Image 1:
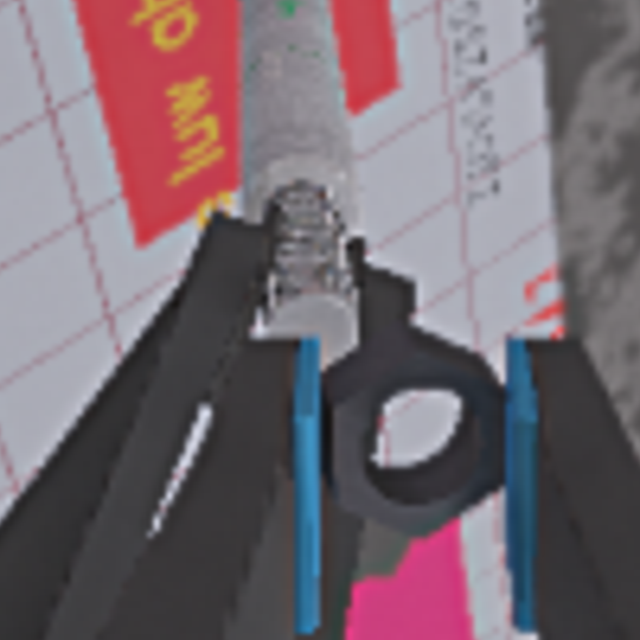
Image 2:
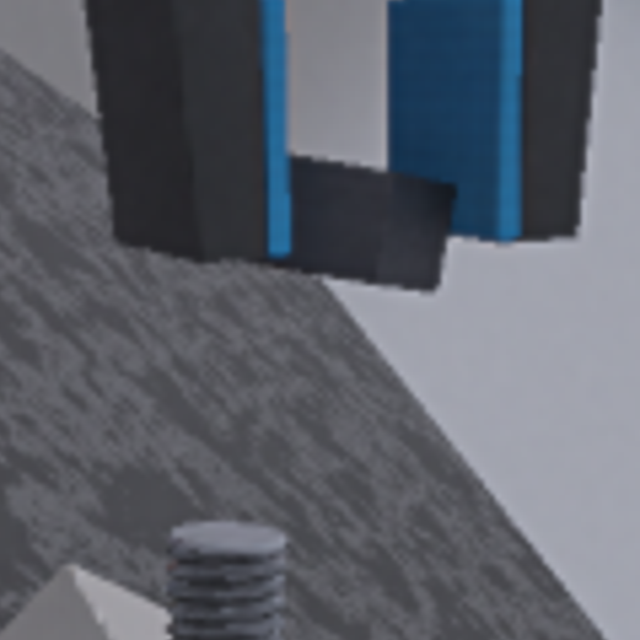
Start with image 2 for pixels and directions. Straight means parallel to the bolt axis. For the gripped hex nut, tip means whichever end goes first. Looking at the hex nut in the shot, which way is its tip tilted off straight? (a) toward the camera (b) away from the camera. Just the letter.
a

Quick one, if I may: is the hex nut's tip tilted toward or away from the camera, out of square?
Toward

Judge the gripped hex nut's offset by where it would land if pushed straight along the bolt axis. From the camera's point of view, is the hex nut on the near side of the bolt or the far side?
The far side.

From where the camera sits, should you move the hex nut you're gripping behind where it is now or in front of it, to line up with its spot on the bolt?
In front

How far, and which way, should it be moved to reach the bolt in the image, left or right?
5 mm left

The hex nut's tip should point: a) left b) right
b
